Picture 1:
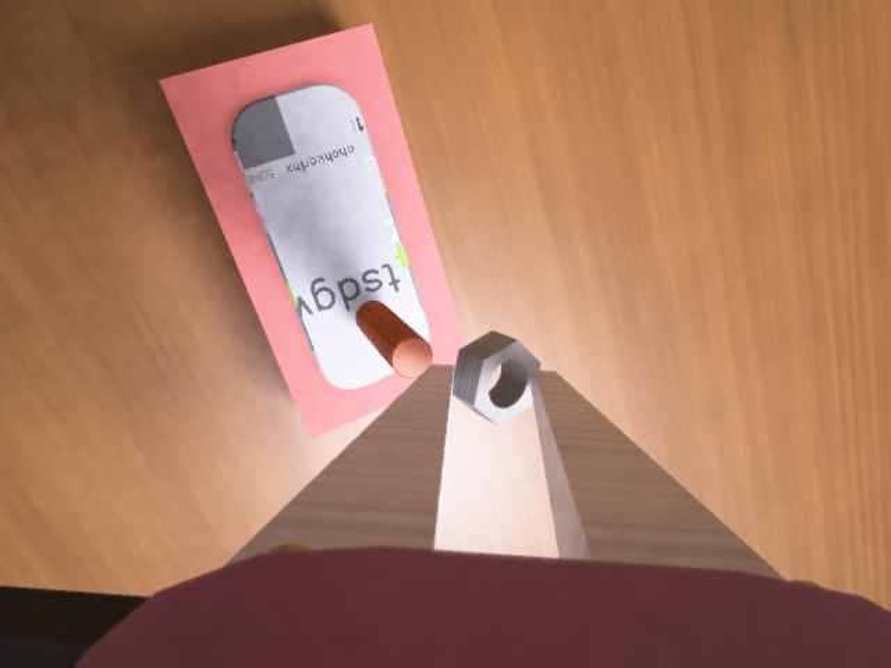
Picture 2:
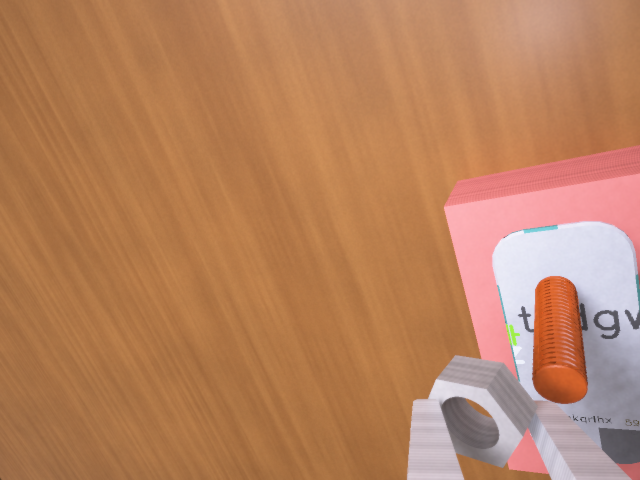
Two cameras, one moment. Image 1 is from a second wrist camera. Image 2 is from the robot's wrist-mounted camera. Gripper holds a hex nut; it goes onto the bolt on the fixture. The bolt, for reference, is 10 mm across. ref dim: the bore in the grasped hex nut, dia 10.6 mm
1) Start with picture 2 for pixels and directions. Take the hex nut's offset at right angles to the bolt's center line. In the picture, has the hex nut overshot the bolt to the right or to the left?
It has overshot to the left.
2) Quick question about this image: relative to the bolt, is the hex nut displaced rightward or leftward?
It's displaced leftward.
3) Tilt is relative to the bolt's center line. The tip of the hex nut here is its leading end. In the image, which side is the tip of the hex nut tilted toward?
Right
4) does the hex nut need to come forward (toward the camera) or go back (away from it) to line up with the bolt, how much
back, 2.8 mm
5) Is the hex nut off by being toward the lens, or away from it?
Toward the lens, 2.8 mm.
